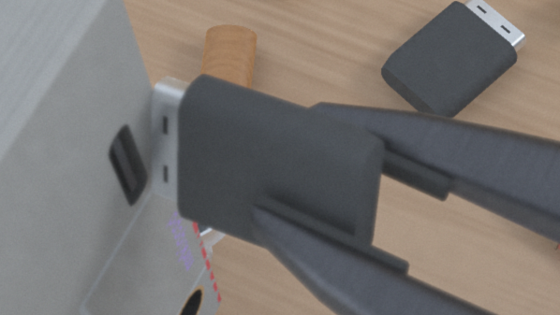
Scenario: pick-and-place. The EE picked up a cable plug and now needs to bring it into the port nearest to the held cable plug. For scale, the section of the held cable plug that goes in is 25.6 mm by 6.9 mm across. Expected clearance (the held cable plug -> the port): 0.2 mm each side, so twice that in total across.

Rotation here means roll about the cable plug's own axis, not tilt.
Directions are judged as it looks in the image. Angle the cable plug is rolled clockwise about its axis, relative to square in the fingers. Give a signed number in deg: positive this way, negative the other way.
28

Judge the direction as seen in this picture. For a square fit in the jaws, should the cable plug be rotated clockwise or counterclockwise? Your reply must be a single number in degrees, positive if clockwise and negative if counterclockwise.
-28

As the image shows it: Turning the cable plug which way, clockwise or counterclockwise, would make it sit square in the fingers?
counterclockwise
